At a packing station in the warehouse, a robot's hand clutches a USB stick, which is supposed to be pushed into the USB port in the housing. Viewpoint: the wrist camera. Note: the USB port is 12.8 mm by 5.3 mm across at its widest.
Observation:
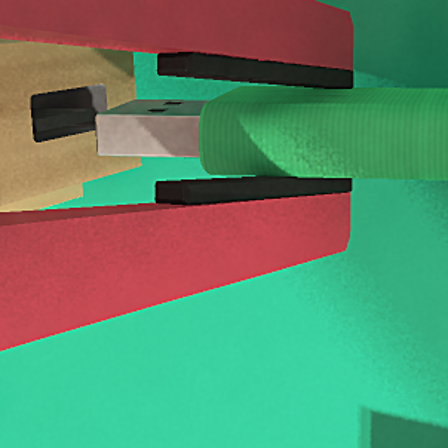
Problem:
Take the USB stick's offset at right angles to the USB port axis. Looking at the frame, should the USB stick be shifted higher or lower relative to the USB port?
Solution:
Higher

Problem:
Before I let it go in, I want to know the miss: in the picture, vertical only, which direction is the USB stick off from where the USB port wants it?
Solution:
Down

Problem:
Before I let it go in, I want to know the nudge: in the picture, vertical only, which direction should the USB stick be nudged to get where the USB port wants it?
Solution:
Up

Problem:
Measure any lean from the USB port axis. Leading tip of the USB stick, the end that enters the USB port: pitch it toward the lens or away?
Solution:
Away

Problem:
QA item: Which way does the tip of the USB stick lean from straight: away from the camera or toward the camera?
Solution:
The tip leans 16° toward the camera.

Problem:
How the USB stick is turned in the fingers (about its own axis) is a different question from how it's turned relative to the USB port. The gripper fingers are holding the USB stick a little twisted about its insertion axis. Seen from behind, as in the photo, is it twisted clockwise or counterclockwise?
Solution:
Counterclockwise

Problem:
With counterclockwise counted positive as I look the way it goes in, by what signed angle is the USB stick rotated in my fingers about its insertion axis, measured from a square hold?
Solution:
10°
